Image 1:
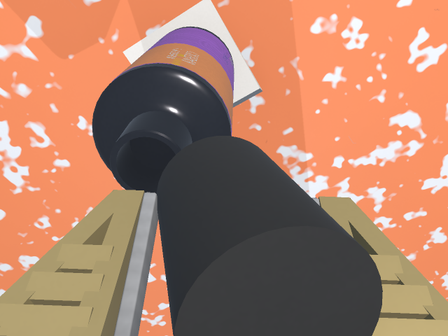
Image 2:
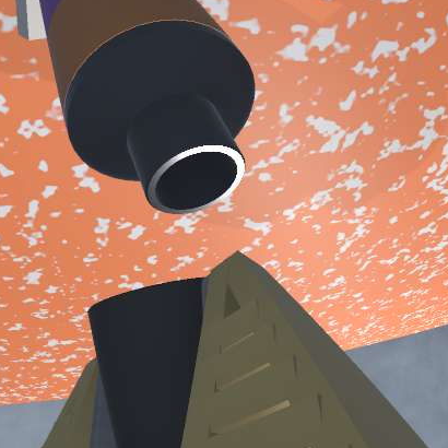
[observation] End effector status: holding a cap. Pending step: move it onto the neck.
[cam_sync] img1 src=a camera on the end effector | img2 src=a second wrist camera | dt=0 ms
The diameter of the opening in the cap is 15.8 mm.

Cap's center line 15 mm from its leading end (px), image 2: (179, 396)
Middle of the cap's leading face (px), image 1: (219, 195)
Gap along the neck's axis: 10.2 mm
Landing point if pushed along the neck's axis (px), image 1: (221, 167)
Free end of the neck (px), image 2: (197, 182)
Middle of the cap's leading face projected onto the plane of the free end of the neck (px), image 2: (138, 239)
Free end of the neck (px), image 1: (147, 166)

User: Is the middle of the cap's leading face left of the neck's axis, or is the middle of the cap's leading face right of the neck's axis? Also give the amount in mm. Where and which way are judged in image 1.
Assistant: Right, 13.6 mm

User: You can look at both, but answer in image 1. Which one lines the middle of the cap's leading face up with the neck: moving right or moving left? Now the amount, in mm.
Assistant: Left, 13.6 mm
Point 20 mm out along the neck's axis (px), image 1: (118, 228)

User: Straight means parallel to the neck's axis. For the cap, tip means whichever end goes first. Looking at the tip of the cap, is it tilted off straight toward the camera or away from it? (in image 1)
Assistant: Away
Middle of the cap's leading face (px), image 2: (157, 296)
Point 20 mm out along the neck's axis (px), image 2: (252, 310)
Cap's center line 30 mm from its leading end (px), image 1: (282, 320)
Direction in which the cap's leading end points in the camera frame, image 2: [-0.21, -0.96, 0.17]

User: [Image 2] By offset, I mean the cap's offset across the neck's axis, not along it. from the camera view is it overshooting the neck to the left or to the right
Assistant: to the left

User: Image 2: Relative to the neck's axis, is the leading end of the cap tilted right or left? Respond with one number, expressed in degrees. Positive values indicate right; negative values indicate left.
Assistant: 7

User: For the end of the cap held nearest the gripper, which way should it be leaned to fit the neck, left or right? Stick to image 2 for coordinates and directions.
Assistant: right
